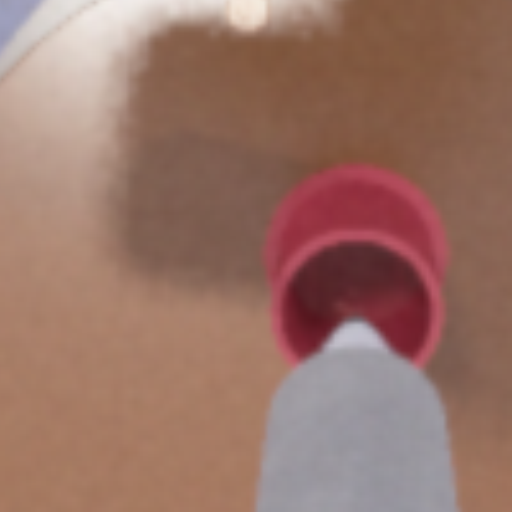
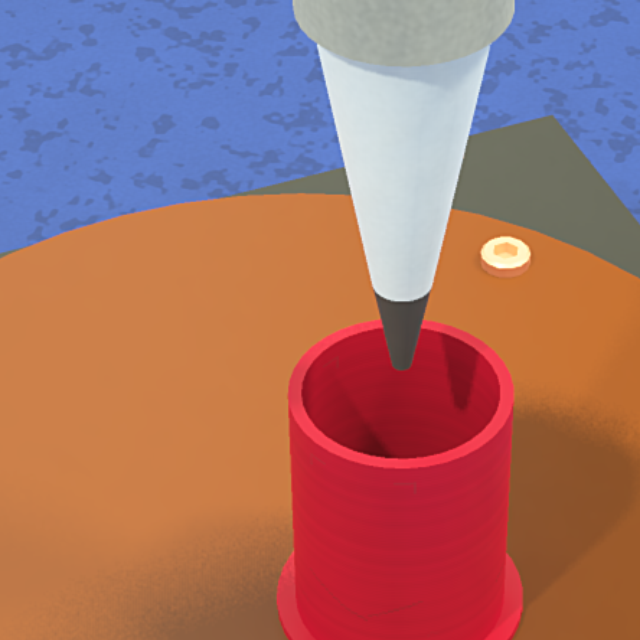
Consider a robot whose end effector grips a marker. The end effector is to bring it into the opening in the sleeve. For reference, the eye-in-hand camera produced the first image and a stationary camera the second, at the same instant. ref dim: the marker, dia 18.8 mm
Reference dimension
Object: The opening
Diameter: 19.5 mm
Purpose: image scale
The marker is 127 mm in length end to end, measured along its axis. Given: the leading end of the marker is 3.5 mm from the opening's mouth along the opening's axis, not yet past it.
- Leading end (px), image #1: [356, 321]
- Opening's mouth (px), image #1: [356, 314]
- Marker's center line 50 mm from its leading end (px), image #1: [356, 465]
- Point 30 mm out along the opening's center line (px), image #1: [357, 389]
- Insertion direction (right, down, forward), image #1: [-0.01, -0.38, 0.93]
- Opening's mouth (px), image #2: [400, 390]
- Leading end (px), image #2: [401, 363]
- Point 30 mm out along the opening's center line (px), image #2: [402, 137]
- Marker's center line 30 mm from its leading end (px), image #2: [403, 104]
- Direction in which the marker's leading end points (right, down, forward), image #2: [0.01, 0.70, 0.71]
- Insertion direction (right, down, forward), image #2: [0.01, 0.70, 0.71]
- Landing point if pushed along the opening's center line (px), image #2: [401, 390]
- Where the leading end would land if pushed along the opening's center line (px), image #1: [356, 313]
